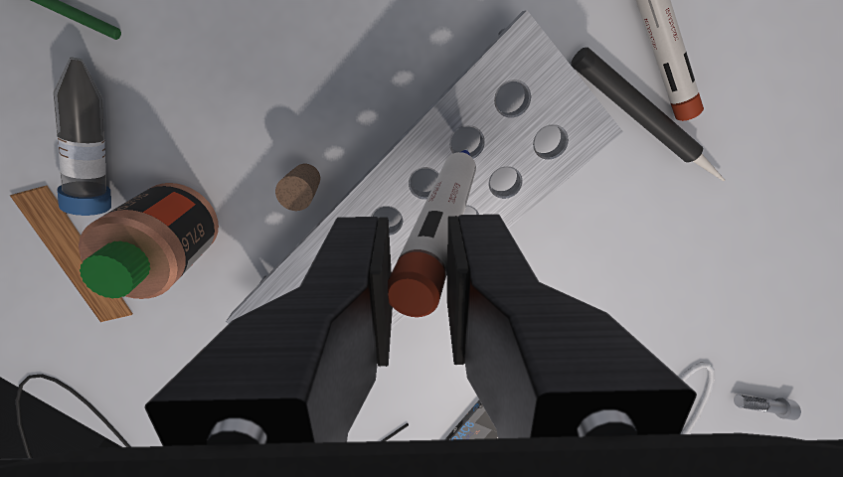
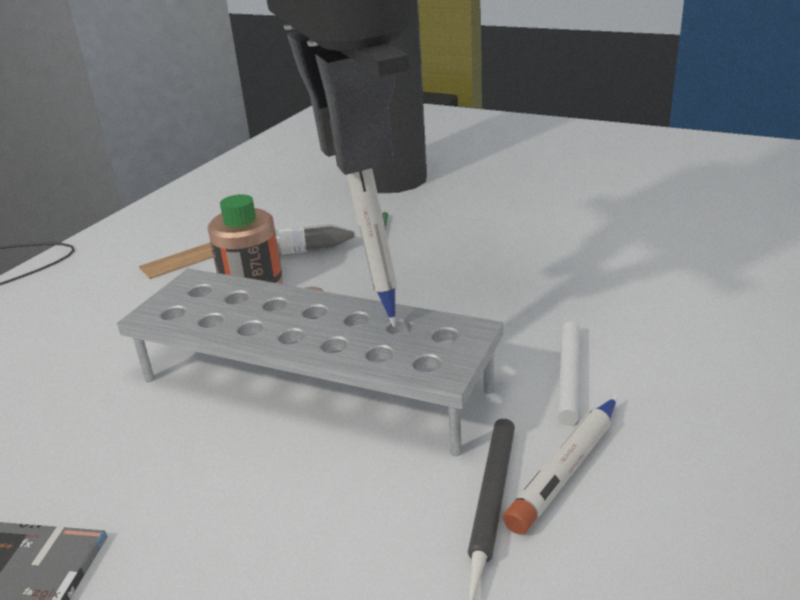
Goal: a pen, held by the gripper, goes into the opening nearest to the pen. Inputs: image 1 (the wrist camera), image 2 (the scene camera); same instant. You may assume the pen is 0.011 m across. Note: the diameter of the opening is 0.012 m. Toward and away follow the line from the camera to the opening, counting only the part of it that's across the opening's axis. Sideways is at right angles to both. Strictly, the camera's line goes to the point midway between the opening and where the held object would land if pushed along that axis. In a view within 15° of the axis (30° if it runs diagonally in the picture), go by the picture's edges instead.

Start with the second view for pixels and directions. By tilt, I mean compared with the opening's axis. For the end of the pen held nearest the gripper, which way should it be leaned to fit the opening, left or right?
right

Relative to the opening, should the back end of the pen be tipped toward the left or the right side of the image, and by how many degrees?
Toward the right side, 7 degrees

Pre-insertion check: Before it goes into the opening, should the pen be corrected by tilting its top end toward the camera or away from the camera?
Its top end should be tilted 11° toward the camera.

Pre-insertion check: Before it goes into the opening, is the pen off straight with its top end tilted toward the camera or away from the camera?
Its top end is tilted 11° away from the camera.

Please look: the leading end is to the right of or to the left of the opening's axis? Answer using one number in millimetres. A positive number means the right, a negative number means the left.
-2.4

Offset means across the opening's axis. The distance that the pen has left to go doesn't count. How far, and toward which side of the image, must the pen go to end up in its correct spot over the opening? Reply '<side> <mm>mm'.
right 2.4mm

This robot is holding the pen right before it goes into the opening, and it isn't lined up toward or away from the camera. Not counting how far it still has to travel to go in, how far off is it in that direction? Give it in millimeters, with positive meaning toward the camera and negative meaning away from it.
+0.6 mm

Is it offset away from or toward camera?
Toward
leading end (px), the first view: (466, 150)
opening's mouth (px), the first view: (467, 143)
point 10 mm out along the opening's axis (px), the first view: (470, 149)
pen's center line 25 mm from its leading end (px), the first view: (457, 173)
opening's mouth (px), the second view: (399, 327)
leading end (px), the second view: (394, 326)
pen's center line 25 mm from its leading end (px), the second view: (382, 275)
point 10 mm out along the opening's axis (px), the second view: (398, 308)
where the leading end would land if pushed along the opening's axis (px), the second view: (394, 328)
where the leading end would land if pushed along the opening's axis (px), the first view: (466, 149)

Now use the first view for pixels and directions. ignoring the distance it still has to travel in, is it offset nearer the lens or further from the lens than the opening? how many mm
further from the lens, 2.2 mm

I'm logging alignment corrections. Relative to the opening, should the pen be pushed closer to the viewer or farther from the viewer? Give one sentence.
It should be pushed closer to the viewer.
